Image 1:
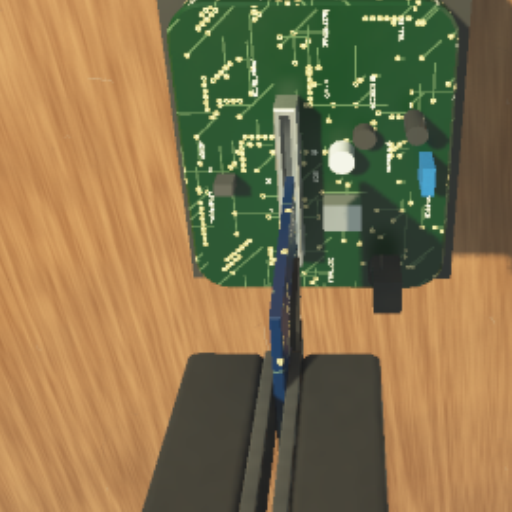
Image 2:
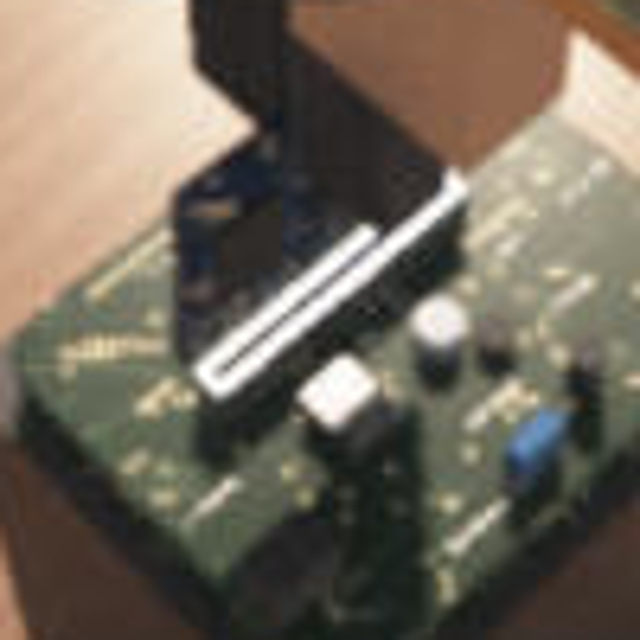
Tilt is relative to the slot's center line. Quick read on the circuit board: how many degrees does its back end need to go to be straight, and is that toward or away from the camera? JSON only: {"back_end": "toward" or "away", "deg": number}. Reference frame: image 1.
{"back_end": "away", "deg": 2}
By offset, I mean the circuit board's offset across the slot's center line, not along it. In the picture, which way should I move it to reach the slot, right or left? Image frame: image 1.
left
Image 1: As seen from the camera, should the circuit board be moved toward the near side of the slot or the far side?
near
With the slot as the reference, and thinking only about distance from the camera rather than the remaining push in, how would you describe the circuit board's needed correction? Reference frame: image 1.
Closer to the camera
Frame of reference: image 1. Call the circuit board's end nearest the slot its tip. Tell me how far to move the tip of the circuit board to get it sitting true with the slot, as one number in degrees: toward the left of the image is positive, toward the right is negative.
-2°
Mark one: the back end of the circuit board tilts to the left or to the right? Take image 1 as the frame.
right
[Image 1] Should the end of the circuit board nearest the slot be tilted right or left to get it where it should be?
right
